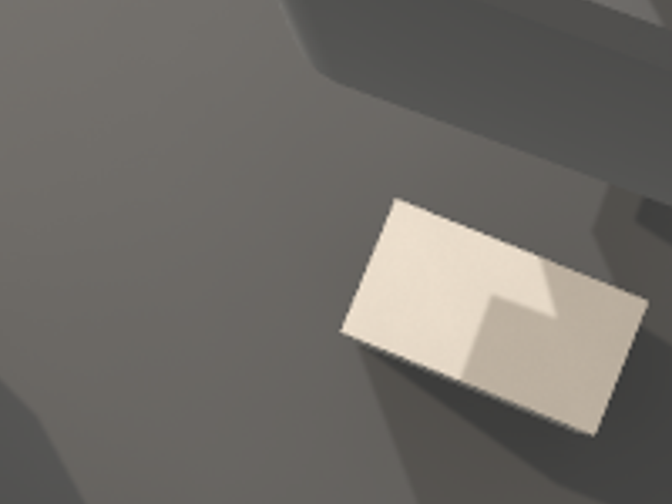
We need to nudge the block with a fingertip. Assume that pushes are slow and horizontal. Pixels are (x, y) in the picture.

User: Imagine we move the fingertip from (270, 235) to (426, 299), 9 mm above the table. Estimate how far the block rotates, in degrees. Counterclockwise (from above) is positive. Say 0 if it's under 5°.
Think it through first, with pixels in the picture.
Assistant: In the picture, it goes mostly right.
The center of mass is at (492, 323).
The push's line passes through the center of mass.
Pushing right, through the center of mass, slides it with almost no turn.
Answer: 0
